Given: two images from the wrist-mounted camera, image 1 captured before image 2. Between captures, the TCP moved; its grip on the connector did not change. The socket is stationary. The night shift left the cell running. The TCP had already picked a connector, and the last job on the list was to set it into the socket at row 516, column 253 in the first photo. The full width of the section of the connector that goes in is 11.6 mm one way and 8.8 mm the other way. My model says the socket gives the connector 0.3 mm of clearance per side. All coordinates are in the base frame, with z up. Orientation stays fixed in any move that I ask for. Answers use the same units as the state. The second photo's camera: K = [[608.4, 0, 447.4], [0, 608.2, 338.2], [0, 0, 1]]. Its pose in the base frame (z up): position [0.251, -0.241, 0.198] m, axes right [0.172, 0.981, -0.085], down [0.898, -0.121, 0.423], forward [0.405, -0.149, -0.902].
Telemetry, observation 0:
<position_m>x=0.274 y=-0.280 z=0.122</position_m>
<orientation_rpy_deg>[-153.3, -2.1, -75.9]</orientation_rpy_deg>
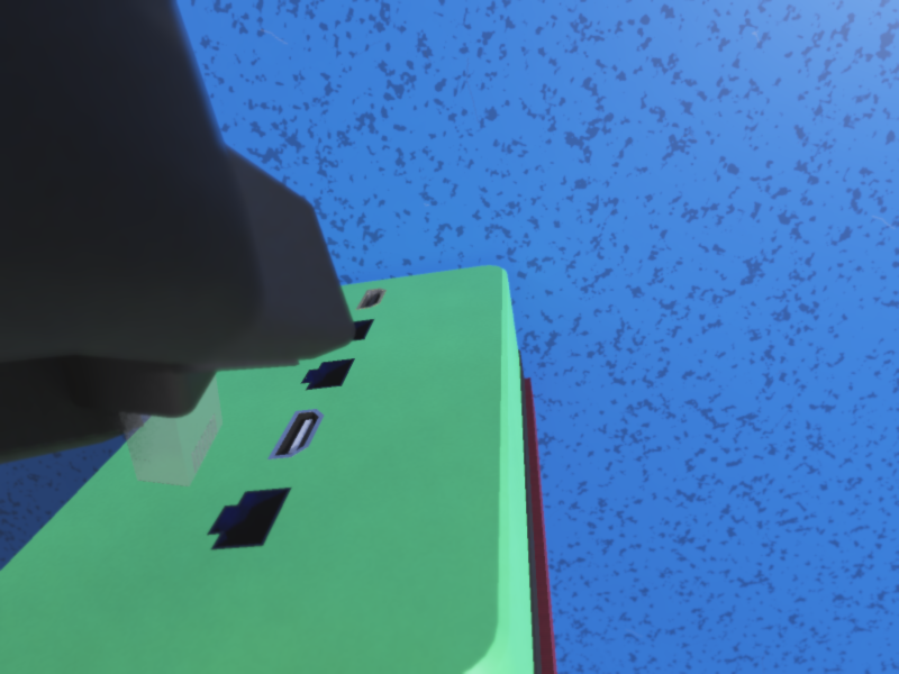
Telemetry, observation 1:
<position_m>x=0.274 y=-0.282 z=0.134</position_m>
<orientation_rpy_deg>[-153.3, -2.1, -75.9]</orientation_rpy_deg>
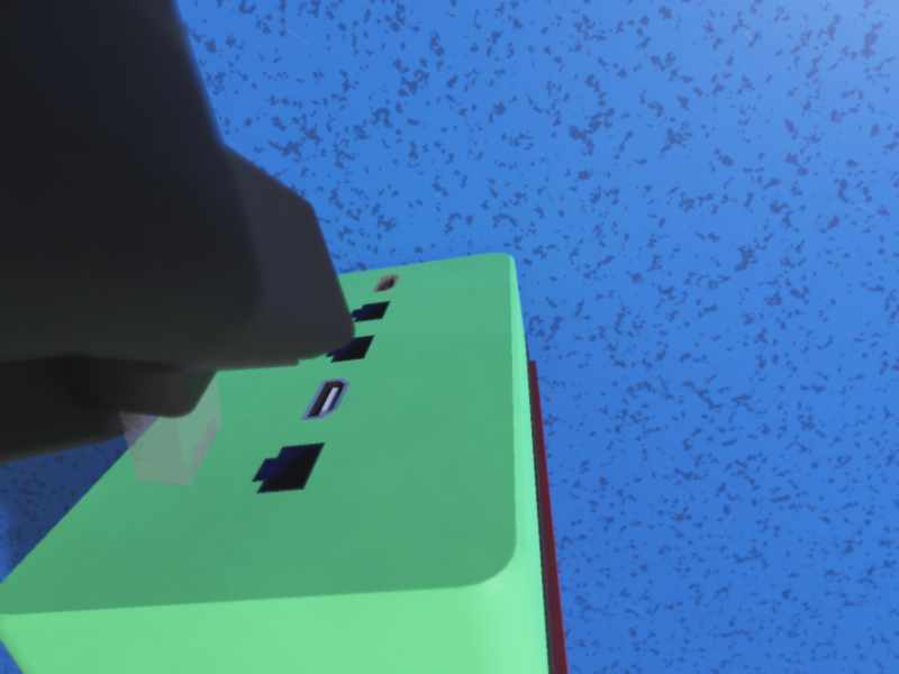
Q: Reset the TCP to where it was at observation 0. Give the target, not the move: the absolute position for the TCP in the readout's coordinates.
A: x=0.274 y=-0.280 z=0.122
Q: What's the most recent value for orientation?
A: [-153.3, -2.1, -75.9]
